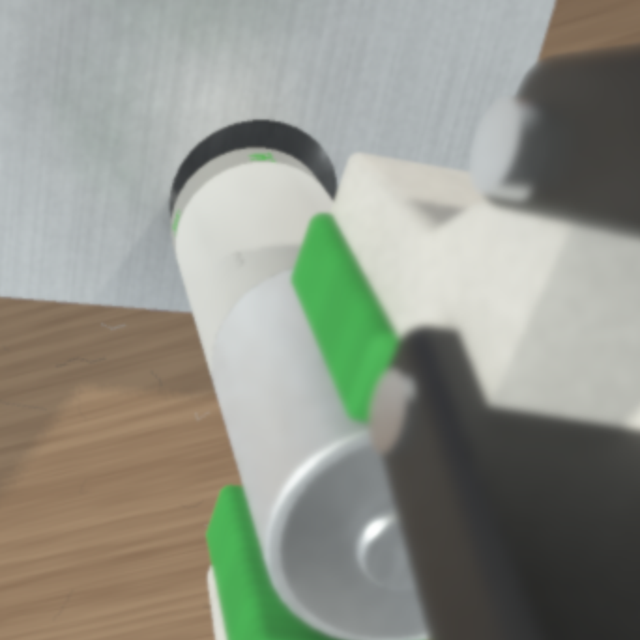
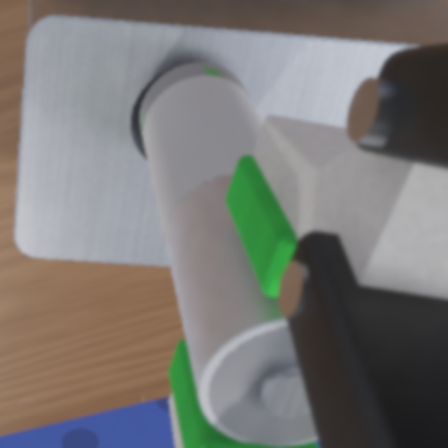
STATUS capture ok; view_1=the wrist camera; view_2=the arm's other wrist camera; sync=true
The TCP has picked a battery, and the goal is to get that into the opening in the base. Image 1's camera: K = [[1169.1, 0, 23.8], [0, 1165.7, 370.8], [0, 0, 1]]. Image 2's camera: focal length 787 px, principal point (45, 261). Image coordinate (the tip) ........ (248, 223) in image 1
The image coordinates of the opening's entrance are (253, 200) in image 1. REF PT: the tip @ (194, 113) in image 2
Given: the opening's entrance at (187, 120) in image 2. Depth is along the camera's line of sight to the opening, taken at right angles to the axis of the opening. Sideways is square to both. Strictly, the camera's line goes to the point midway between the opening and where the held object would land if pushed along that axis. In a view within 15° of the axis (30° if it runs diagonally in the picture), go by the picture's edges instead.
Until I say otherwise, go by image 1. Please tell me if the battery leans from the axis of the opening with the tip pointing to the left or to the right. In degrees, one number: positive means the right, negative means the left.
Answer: -2
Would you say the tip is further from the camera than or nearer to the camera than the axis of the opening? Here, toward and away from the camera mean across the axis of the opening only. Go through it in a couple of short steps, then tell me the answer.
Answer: Image 1: tip at (248, 223), opening at (253, 200)
Image 2: tip at (194, 113), opening at (187, 120)
Let g be the gap along the axis, d the offset away from image 1's camera, and s the offset to the right in image 1
s ≈ -1.4 mm
In image 1 it looks 2.3 mm out along the axis: 0.41 g + 0.91 d + 0.01 s = 2.3
In image 2 it looks -0.6 mm out along the axis: 0.4 g - 0.92 d - 0.04 s = -0.6
Solving: g = 2.1 mm, d = 1.6 mm
Answer: Further
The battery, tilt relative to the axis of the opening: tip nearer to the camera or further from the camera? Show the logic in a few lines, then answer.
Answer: If it were straight, the battery would be seen about 25° from end-on
It's seen about 22° from end-on
Its tail end leans 25 - 22 = 3° nearer to the camera, so its tip points further from the camera
Answer: Further
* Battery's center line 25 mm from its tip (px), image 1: (289, 307)
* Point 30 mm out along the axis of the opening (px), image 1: (299, 319)
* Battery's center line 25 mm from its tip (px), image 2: (220, 188)
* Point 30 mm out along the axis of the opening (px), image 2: (221, 200)
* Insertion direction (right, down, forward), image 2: [-0.01, -0.52, 0.85]
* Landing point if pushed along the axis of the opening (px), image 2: (192, 109)
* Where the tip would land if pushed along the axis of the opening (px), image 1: (246, 216)
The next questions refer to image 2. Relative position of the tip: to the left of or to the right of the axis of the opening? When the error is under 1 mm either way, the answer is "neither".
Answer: Right
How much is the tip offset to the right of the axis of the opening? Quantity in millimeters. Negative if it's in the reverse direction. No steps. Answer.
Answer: 1.5
